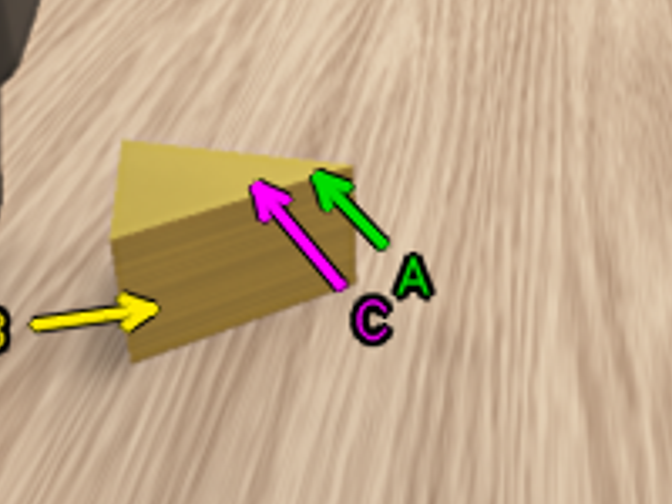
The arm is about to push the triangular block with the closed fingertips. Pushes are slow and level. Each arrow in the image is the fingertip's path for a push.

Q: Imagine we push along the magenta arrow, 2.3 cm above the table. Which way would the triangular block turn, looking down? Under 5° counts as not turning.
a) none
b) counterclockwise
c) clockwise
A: b
